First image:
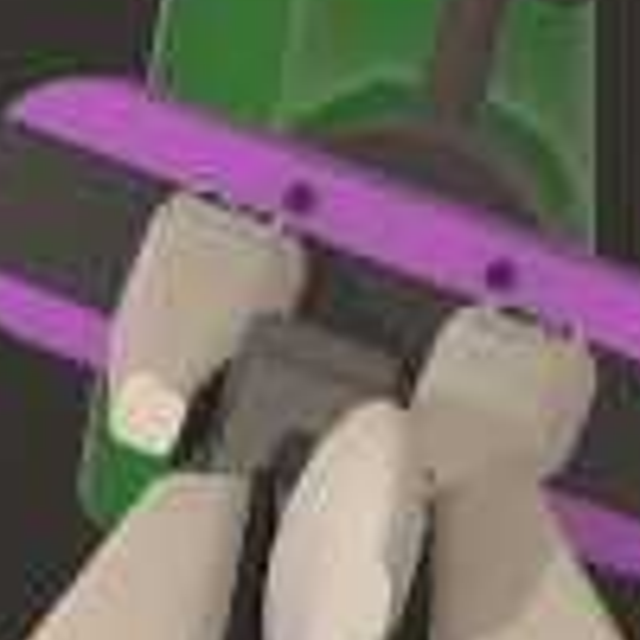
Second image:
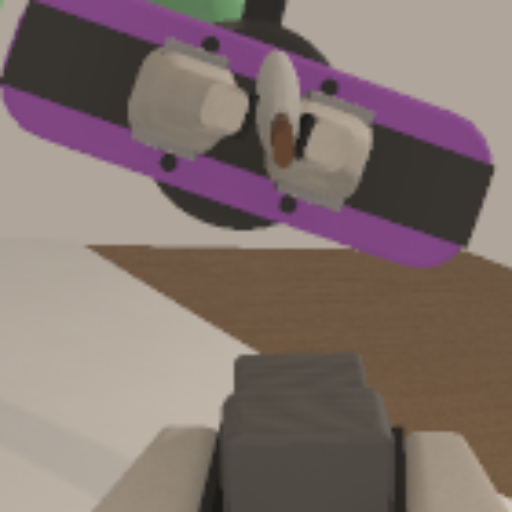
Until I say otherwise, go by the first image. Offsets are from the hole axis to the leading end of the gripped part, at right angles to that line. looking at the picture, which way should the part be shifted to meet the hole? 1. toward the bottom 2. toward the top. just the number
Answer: 1

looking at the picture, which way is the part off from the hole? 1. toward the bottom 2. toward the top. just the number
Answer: 2

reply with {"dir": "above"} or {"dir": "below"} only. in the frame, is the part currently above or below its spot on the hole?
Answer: {"dir": "above"}

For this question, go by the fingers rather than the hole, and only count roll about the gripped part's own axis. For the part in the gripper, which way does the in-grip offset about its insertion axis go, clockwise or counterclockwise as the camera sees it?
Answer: clockwise

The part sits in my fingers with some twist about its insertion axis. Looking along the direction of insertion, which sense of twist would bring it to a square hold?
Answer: Counterclockwise

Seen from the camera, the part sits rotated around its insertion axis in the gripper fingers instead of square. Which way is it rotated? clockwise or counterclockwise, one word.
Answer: clockwise

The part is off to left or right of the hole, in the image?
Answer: Right

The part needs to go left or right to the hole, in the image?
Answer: Left

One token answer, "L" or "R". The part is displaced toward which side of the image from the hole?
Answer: R
